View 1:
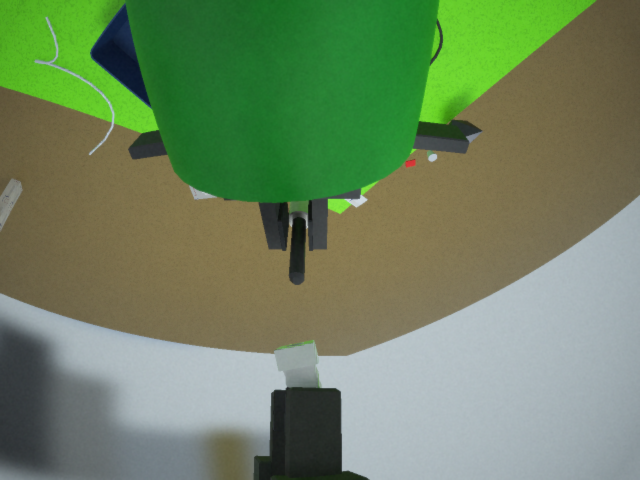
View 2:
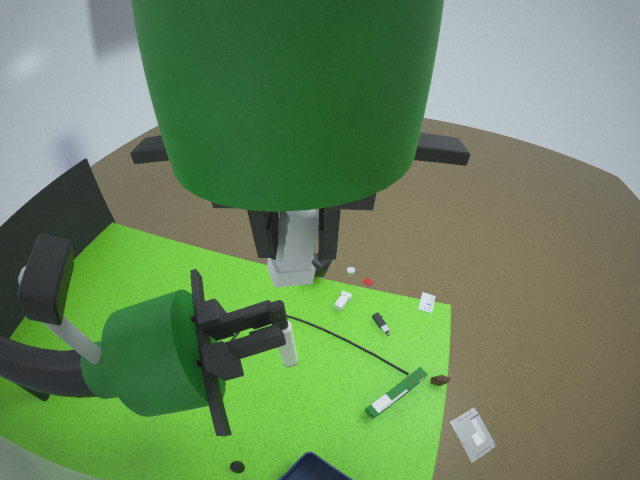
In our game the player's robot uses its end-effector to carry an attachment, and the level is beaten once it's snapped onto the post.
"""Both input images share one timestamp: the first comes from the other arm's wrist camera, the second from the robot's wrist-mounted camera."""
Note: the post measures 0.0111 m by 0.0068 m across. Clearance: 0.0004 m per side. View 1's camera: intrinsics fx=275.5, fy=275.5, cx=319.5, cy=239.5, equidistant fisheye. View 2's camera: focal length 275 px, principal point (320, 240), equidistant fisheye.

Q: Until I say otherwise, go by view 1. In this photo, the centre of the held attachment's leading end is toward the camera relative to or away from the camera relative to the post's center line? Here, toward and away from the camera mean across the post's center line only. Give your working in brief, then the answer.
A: View 1: leading end at (295, 344), post at (296, 281)
View 2: leading end at (289, 275), post at (275, 304)
Let g be the gap along the axis, d the offset away from view 1's camera, and s the offset to the right in view 1
s ≈ 0.5 mm
In view 1 it looks 28.4 mm out along the axis: 0.9 g + 0.44 d = 28.4
In view 2 it looks 10.9 mm across the axis (right is positive): 1.0 d + 0.04 s = 10.9
Solving: g = 26.2 mm, d = 10.9 mm
Answer: Away
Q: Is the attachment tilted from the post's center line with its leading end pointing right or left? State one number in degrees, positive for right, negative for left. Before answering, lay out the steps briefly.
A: Leading end at (295, 344)
10 mm back along its center line: (300, 366)
If it were straight, that would be at (294, 366)
The difference has a component of 5.7 px right
At about 2.3 px/mm, that's 5.7 / 2.3 = 2.5 mm
Its back end leans asin(2.5 / 10) = 14° that way, so its leading end points left
Answer: -14
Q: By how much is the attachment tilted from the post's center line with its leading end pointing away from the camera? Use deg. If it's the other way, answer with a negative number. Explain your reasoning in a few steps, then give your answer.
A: If it were straight, the attachment would be seen about 77° from end-on
It's seen about 93° from end-on
Its back end leans 93 - 77 = 16° away from the camera, so its leading end points toward the camera
Answer: -16
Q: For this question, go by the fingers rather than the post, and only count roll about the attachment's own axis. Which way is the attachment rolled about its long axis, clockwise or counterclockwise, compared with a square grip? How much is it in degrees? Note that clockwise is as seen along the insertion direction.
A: Counterclockwise, 25 deg
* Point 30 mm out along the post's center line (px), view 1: (293, 347)
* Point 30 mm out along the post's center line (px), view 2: (268, 276)
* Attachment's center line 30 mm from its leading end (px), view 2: (298, 226)
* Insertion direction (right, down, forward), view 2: [-0.01, 0.67, 0.74]
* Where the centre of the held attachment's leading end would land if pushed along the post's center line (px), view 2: (292, 300)
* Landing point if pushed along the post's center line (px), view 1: (297, 291)
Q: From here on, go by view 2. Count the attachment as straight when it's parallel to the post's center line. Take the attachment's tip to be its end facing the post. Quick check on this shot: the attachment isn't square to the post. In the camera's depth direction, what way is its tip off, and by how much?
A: Toward the camera, 15°
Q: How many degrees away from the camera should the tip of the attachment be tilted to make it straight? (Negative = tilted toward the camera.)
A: 15°
